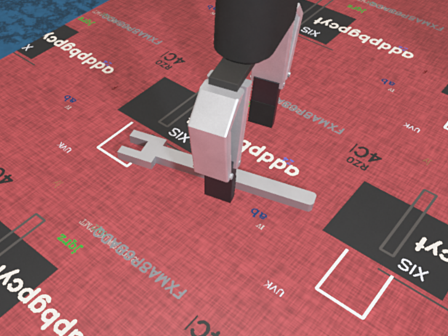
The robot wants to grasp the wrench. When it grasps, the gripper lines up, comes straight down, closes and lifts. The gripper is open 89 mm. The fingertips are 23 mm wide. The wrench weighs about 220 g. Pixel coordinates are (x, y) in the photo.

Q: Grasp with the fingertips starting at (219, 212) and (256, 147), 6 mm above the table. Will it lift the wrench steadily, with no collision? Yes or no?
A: Yes
